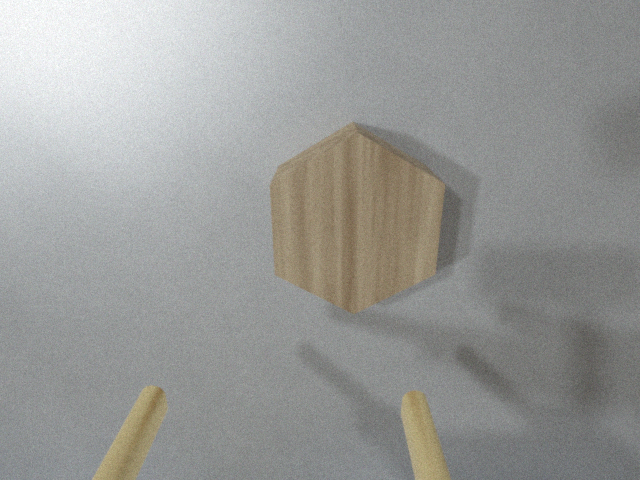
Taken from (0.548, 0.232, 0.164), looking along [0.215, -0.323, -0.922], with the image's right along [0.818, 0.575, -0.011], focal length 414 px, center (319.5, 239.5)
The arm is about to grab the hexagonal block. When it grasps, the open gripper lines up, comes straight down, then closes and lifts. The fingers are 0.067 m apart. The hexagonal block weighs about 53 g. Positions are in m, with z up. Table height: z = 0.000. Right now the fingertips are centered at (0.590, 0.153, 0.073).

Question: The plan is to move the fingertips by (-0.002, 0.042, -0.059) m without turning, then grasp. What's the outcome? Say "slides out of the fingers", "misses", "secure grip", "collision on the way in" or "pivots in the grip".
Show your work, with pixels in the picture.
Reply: Open fingertips: (266, 215) and (441, 218)
Their height above the table: 0.014 m
Way in: clear.
The fingers overlap it by 0.015 m from their tips.
Width at the pads: 0.058 m
Once gripped, the pads press on it head-on.
Weight: about 53 g
Center of mass: (353, 217), 0.000 m horizontally from the middle of where it's gripped
The pads can hold that.
Answer: secure grip

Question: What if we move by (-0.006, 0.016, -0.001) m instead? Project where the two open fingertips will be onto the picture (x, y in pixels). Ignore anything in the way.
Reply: (175, 349) and (419, 354)
